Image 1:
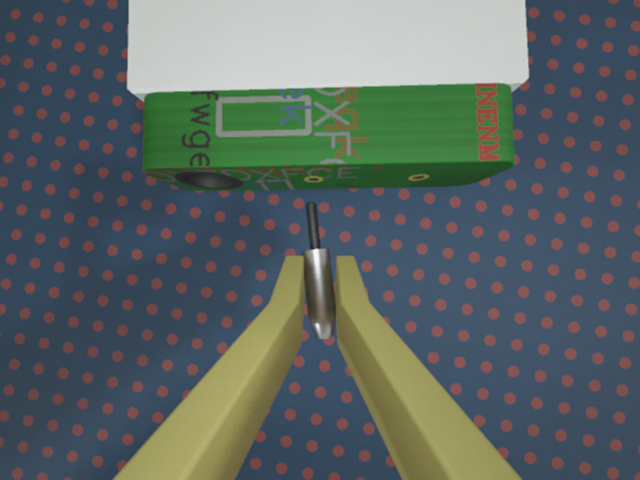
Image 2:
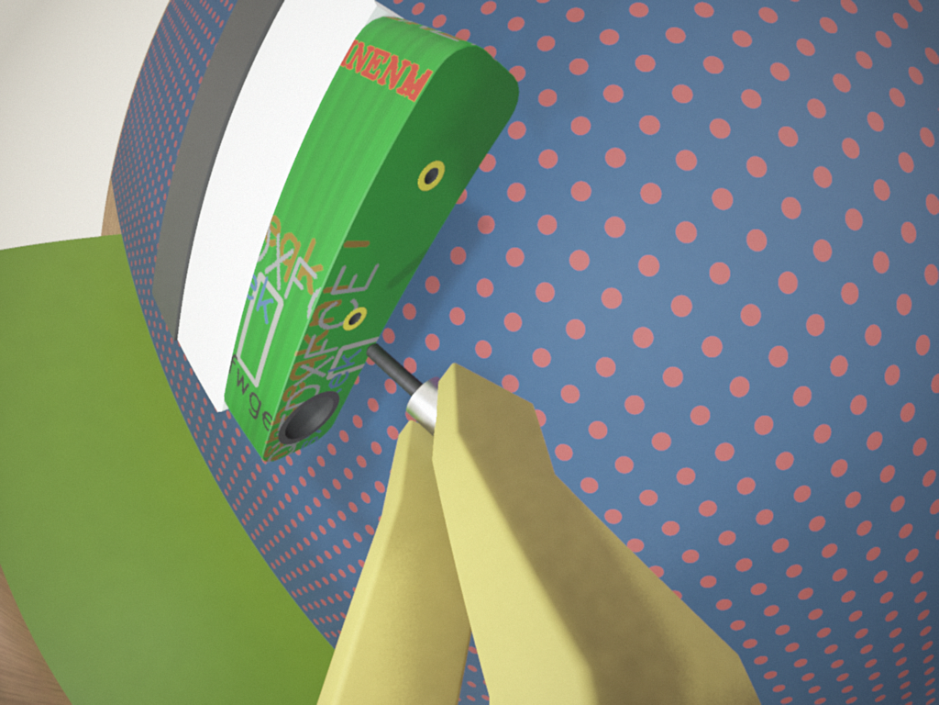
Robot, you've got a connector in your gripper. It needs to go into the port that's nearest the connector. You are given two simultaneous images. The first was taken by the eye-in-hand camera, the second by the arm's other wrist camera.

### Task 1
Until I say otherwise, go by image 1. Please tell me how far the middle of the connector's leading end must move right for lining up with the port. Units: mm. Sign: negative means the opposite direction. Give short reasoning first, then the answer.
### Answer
Tip at [310, 202], port at [313, 179]
Gap along the axis ≈ 9.6 mm
Pushed straight in, it lands at [310, 177]
Its miss has a component of 3.1 px left
Scale that way ≈ 2.58 px/mm
Offset = 3.1 / 2.58 = 1.2 mm
=> 1.2

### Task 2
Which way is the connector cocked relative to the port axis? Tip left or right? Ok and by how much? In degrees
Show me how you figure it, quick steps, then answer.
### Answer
Tip at [310, 202]
50 mm back along its center line: [324, 335]
If it were straight, that would be at [312, 335]
The difference has a component of 12.2 px right
At about 2.68 px/mm, that's 12.2 / 2.68 = 4.6 mm
Its back end leans asin(4.6 / 50) = 5° that way, so its tip points left
=> Left, 5°

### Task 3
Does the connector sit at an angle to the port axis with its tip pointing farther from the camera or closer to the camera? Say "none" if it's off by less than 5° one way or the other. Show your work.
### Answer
Tip at [310, 202]
50 mm back along its center line: [324, 335]
If it were straight, that would be at [312, 335]
The difference has a component of 0.5 px closer to the camera
At about 1.02 px/mm, that's 0.5 / 1.02 = 0.5 mm
Its back end leans asin(0.5 / 50) = 1° that way, so its tip points farther from the camera
=> none

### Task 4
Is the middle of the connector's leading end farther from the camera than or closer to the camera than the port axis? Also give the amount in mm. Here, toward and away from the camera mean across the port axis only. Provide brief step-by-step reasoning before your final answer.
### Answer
Image 1: tip at [310, 202], port at [313, 179]
Image 2: tip at [370, 348], port at [354, 318]
Let g be the gap along the axis, d the offset away from image 1's camera, and s the offset to the right in image 1
s ≈ -1.2 mm
In image 1 it looks 8.6 mm out along the axis: 0.96 g + 0.28 d = 8.6
In image 2 it looks -2.1 mm across the axis (right is positive): 0.55 d + 0.83 s = -2.1
Solving: g = 9.5 mm, d = -2.0 mm
=> Closer, 2.0 mm
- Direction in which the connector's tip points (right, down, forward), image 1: [-0.10, -0.99, 0.04]
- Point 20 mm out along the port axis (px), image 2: [405, 372]
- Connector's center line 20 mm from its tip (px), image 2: [429, 400]
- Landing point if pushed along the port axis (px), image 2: [347, 323]
